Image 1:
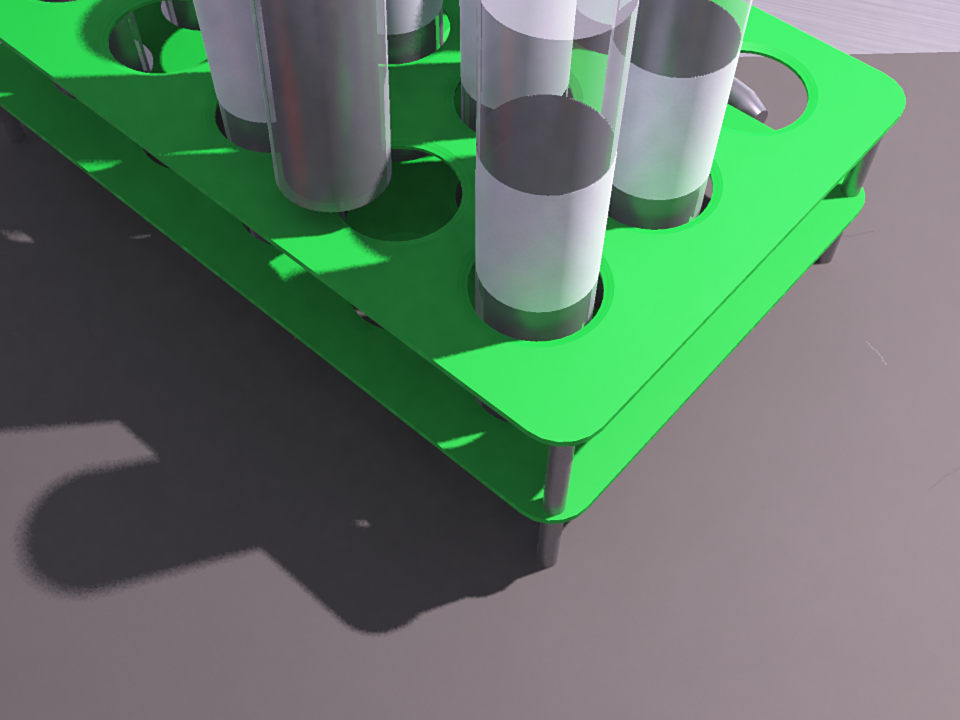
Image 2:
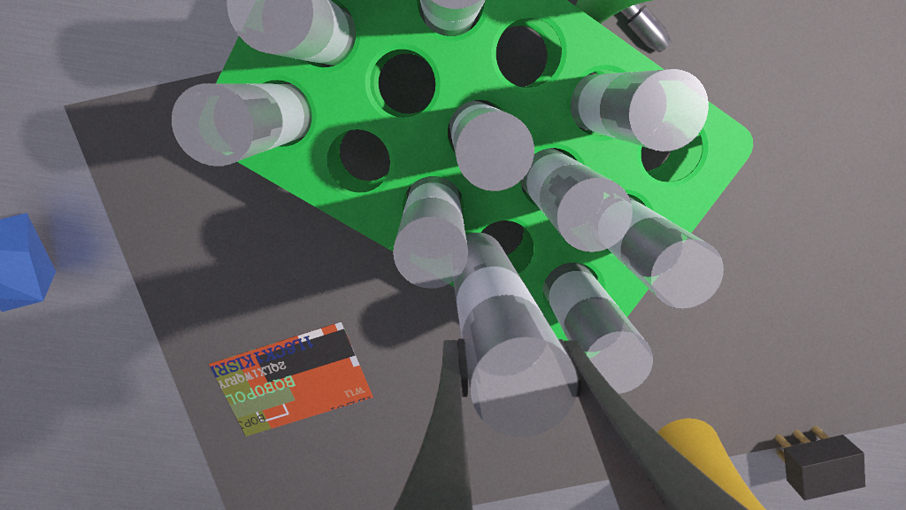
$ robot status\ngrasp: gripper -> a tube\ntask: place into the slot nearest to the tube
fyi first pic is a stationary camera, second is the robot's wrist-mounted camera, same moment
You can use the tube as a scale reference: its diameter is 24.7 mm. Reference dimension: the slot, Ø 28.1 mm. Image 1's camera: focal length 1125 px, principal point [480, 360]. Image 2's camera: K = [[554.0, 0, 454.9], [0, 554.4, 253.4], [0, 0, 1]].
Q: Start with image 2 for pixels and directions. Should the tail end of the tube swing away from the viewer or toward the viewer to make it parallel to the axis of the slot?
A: away
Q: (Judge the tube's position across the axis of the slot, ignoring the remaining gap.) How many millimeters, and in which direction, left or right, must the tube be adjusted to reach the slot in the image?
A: 13.3 mm, right
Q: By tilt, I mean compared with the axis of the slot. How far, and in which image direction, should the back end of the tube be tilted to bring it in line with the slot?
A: 2° to the left
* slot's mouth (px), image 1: [397, 189]
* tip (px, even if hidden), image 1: [333, 175]
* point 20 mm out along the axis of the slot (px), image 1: [392, 121]
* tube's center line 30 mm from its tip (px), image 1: [323, 58]
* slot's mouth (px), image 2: [504, 250]
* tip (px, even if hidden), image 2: [476, 258]
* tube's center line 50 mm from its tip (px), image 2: [487, 288]
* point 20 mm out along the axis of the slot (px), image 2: [509, 263]
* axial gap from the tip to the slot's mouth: 4.7 mm
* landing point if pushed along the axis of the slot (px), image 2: [476, 255]
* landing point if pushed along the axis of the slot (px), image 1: [336, 190]
